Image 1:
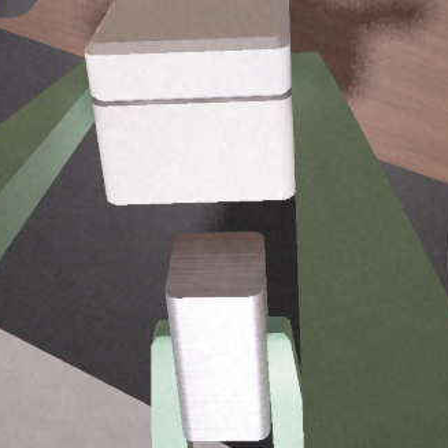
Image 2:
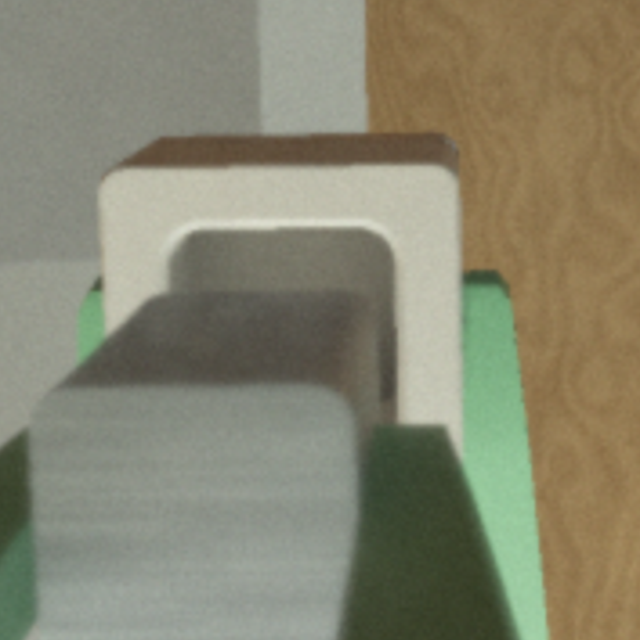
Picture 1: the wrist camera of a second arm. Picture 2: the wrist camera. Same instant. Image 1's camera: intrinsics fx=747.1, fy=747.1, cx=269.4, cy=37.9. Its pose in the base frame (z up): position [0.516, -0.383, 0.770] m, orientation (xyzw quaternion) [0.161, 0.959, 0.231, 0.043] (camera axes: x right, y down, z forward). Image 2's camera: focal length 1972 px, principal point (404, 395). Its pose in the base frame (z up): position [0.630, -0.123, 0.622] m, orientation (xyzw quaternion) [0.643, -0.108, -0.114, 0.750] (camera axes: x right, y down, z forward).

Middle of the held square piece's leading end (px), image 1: (216, 263)
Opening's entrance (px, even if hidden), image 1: (208, 152)
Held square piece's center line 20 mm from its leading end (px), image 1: (222, 331)
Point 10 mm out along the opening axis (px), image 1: (212, 193)
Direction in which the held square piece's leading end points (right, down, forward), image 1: [-0.04, -0.91, -0.42]
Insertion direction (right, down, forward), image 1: [-0.04, -0.92, -0.39]
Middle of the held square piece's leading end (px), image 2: (258, 410)
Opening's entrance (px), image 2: (282, 341)
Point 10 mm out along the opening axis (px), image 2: (273, 362)
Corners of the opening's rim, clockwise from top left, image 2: (164, 230), (394, 226), (398, 449), (174, 452)
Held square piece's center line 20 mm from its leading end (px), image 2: (234, 463)
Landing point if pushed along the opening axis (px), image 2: (285, 346)
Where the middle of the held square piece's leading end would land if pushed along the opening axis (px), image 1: (206, 153)
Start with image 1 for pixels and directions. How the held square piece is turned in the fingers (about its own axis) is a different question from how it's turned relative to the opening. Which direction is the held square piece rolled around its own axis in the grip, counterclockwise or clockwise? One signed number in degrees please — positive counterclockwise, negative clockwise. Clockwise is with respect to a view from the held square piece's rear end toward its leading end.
0
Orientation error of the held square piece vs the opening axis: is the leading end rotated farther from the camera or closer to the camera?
Closer
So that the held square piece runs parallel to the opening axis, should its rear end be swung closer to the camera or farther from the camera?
Closer
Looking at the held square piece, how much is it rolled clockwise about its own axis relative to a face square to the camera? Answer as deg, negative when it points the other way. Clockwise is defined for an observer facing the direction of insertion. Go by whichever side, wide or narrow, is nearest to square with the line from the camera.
-8
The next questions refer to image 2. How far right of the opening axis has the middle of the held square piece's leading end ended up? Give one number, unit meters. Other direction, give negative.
0.0003
